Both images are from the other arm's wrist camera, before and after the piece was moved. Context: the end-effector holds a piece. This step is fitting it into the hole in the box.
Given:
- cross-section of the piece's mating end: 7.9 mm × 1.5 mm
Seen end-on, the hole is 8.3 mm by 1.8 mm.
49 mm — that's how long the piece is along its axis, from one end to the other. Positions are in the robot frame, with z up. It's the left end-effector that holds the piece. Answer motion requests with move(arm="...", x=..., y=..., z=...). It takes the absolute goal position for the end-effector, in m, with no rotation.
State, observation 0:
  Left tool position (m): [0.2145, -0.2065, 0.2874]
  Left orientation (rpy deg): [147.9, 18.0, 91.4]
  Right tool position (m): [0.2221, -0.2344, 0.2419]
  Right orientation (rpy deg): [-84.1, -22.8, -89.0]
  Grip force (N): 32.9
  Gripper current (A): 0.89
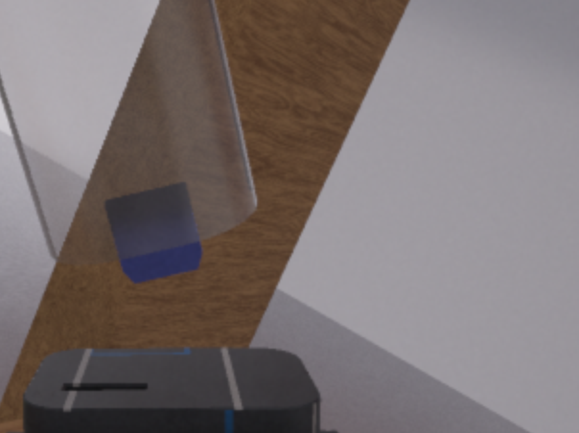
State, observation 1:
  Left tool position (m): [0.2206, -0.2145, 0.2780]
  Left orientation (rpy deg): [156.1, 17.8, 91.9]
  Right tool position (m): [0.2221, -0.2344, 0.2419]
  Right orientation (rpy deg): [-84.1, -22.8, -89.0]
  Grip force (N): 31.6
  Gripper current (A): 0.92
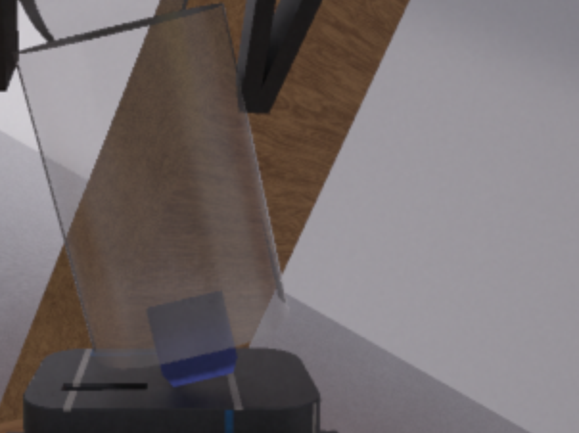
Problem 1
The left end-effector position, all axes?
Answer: [0.2206, -0.2145, 0.2780]
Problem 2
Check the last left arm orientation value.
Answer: [156.1, 17.8, 91.9]
